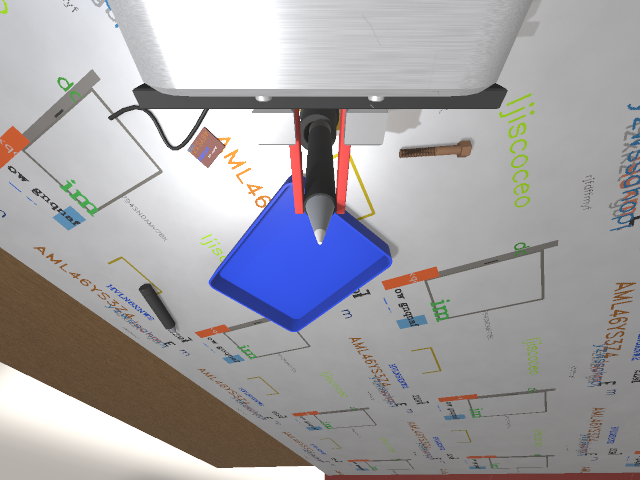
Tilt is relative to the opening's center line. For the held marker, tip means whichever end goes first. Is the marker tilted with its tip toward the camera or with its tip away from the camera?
It's tilted 2° with its tip away from the camera.
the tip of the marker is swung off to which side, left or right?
left
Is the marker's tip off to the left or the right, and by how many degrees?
The left, 3°
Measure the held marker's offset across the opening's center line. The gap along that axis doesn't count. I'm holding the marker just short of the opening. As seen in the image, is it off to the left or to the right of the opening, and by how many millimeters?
To the right, 1.8 mm
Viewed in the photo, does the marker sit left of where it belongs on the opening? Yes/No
No
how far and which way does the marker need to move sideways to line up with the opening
1.8 mm left
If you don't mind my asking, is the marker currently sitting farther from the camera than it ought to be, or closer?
closer
